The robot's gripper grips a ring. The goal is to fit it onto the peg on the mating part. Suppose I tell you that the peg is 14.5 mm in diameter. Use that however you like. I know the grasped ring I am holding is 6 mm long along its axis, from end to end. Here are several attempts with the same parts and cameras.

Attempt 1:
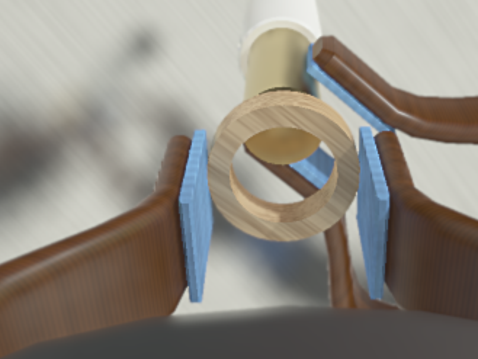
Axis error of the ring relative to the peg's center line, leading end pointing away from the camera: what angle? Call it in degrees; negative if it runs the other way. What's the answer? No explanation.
0.0
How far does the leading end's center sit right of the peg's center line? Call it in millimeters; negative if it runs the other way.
-0.1
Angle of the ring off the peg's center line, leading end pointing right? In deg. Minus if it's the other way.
0.0
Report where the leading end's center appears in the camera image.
(283, 158)
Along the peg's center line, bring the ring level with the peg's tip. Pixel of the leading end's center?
(282, 128)
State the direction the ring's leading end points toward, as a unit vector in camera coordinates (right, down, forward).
[-0.03, -0.52, 0.86]

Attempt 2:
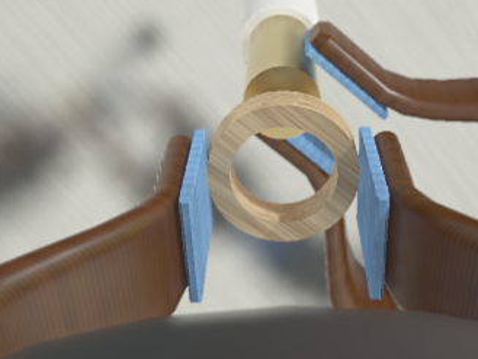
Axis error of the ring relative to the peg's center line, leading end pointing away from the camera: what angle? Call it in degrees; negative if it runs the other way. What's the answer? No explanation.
0.0
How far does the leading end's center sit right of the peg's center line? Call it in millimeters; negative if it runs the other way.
0.0
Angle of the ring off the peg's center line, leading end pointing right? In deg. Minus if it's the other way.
0.0
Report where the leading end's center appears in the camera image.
(283, 158)
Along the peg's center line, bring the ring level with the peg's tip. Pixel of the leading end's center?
(282, 103)
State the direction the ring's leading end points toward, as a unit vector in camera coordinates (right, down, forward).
[-0.03, -0.52, 0.86]

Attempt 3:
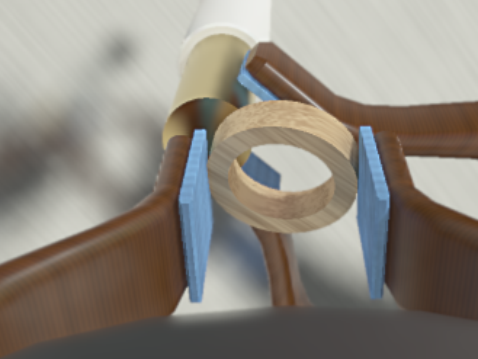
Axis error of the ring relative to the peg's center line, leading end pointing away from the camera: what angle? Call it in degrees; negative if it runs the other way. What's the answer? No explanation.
-19.3
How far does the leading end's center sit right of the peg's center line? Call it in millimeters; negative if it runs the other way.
12.4
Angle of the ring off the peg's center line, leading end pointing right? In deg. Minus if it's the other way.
5.6
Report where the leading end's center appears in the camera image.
(285, 155)
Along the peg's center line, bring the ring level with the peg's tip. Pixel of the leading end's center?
(285, 145)
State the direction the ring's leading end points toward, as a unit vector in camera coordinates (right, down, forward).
[0.11, -0.75, 0.65]

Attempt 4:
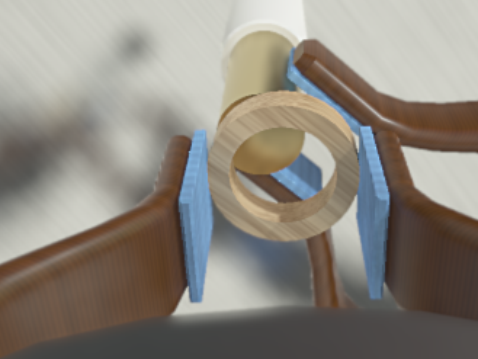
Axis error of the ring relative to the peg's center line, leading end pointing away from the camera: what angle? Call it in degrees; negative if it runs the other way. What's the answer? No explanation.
-0.4
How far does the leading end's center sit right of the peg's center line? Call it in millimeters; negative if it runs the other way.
3.8
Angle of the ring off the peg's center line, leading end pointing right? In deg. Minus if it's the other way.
2.5
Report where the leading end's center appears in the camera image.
(284, 158)
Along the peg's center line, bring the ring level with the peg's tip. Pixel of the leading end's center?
(283, 141)
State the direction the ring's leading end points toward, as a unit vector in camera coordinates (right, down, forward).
[0.02, -0.52, 0.85]
